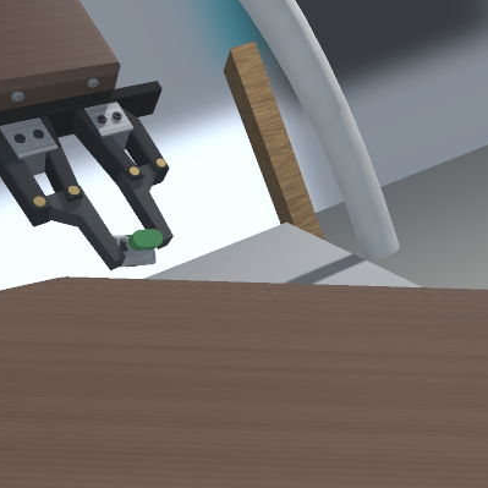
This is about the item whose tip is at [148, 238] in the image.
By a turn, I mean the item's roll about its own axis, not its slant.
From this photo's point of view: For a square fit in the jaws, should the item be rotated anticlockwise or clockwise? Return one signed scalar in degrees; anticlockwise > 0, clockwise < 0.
20.9

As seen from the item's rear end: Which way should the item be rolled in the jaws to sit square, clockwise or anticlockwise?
clockwise
